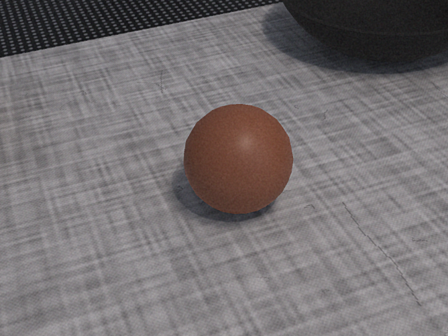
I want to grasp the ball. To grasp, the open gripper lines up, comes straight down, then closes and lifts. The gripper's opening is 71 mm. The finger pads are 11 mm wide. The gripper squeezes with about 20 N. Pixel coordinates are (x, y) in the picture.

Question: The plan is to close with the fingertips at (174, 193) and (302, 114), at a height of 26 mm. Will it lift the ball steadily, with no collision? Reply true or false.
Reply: true
